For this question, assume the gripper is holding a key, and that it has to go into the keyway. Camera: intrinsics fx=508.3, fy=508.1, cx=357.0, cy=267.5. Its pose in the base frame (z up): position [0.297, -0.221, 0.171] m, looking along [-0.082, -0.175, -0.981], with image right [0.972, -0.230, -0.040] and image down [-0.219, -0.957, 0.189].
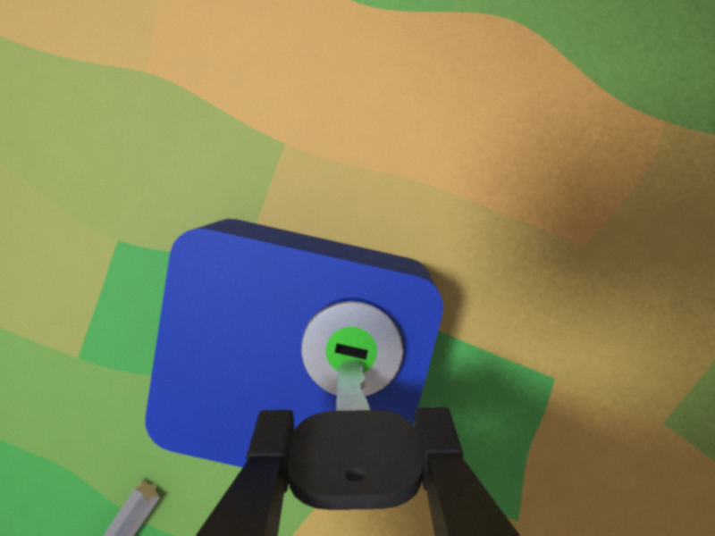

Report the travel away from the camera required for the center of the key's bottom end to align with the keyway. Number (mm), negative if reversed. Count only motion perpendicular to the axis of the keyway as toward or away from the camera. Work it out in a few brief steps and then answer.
Leading end at [353, 364], keyway at [351, 351]
Gap along the axis ≈ 0.4 mm
Pushed straight in, it lands at [353, 363]
Its miss has a component of 11.8 px farther from the camera
Scale that way ≈ 3.36 px/mm
Offset = 11.8 / 3.36 = 3.5 mm
=> -3.5

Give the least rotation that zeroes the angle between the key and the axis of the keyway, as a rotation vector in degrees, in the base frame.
[-8, -1, 0]

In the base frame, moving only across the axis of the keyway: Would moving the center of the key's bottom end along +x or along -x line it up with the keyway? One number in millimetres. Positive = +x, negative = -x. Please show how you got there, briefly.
Move right ≈ -1.1 mm, along [0.93, -0.36, 0.00]
Move farther from the camera ≈ -3.5 mm, along [-0.36, -0.93, 0.00]
x: -1.1 × 0.93 + -3.5 × -0.36 = 0.2 mm
=> 0.2

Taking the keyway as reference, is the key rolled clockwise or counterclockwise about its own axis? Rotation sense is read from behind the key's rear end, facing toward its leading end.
Counterclockwise

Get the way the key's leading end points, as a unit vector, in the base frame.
[-0.02, 0.14, -0.99]

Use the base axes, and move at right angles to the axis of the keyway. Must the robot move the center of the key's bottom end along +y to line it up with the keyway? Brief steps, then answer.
Move right ≈ -1.1 mm, along [0.93, -0.36, 0.00]
Move farther from the camera ≈ -3.5 mm, along [-0.36, -0.93, 0.00]
y: -1.1 × -0.36 + -3.5 × -0.93 = 3.7 mm
=> Yes

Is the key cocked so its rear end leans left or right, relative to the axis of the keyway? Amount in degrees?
Right, 4°

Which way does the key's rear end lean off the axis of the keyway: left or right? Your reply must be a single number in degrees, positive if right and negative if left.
4

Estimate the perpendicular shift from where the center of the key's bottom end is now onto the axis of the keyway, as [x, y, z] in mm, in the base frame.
[0.2, 3.7, 0.0]

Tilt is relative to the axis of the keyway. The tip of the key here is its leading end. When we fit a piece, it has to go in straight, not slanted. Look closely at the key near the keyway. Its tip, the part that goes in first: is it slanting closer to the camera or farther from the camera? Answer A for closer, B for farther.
A

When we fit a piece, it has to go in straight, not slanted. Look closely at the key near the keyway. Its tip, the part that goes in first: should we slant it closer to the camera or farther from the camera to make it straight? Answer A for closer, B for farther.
B
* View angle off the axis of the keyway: 20°
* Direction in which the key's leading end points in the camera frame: [-0.01, -0.31, 0.95]
